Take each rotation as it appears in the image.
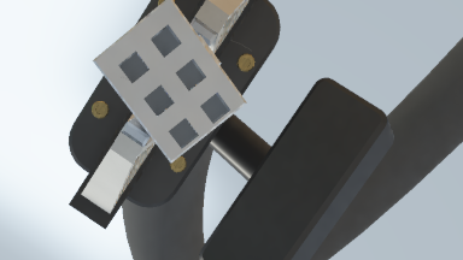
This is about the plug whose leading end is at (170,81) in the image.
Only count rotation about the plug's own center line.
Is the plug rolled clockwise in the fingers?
Yes
